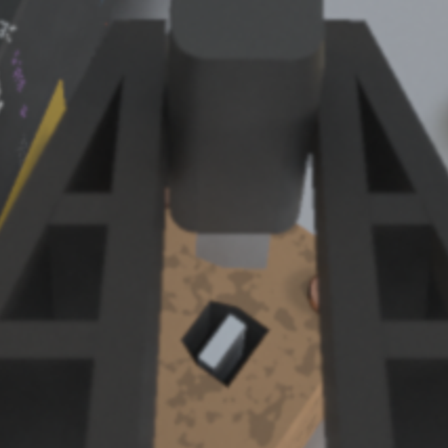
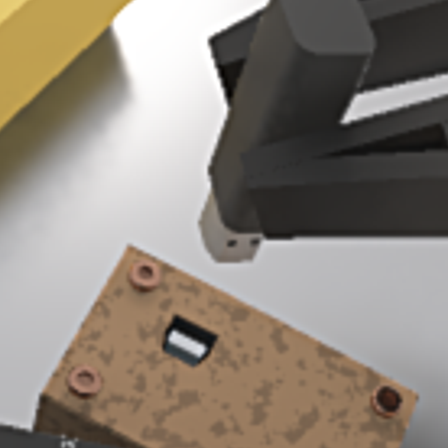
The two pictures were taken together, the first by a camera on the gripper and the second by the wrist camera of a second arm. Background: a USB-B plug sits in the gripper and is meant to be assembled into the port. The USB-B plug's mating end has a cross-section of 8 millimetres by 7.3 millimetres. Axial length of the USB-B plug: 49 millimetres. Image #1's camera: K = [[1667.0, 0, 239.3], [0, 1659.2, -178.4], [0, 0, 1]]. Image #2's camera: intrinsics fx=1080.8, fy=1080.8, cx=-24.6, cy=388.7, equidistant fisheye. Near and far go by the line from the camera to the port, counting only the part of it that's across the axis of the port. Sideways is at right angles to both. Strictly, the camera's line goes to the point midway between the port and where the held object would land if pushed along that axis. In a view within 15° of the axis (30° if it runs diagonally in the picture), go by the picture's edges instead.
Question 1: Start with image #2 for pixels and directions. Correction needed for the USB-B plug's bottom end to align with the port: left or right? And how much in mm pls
0.6 mm right
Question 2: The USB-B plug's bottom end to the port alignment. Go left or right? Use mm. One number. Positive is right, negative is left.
0.6
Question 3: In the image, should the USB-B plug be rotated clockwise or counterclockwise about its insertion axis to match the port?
clockwise
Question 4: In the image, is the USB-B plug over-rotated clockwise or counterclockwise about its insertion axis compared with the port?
counterclockwise
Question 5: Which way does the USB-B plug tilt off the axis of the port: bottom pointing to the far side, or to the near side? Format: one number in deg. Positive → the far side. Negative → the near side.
0
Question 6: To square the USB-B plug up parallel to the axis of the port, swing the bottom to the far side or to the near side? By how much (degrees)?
0°
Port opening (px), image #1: (222, 339)
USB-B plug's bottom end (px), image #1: (231, 232)
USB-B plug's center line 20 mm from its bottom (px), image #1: (237, 152)
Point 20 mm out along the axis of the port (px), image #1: (226, 279)
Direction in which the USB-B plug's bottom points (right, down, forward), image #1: [-0.03, 0.58, 0.81]
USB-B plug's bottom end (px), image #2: (228, 242)
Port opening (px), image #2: (187, 341)
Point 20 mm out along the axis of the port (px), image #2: (214, 283)
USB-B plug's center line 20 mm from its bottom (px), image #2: (263, 162)
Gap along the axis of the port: 32.1 mm
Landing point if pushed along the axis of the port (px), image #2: (184, 341)
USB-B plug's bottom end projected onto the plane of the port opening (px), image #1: (223, 334)
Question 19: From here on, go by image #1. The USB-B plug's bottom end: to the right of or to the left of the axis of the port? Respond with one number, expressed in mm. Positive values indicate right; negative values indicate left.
0.1
